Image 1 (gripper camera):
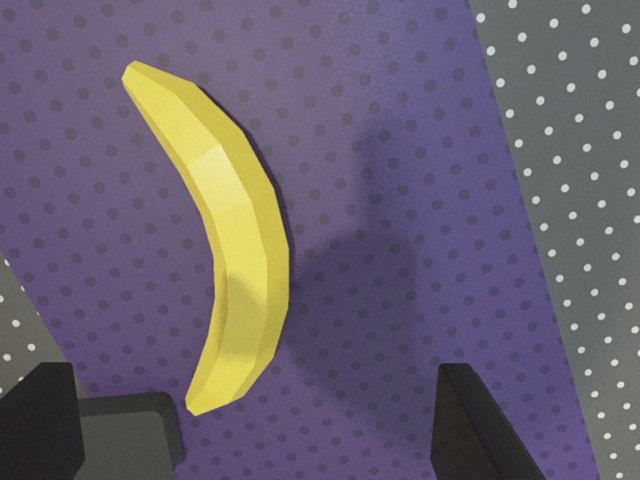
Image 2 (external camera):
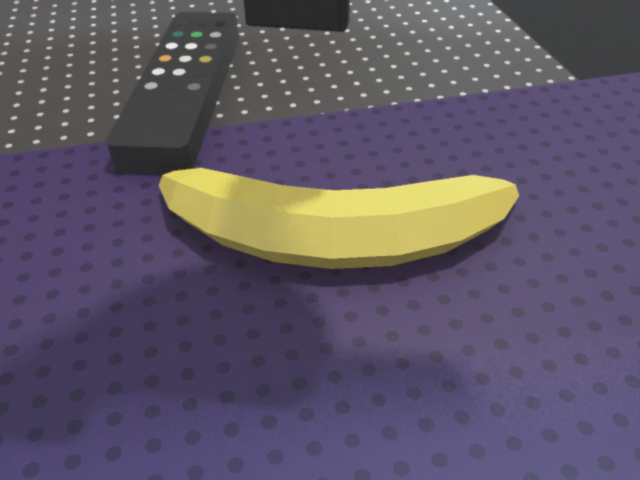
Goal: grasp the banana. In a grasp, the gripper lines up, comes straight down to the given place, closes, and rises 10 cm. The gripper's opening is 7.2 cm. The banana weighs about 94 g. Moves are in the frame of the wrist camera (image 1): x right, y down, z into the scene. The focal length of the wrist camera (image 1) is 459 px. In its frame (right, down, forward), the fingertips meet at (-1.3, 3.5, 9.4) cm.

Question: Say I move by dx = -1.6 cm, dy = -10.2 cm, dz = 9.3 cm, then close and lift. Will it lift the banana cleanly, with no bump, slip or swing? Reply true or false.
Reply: false
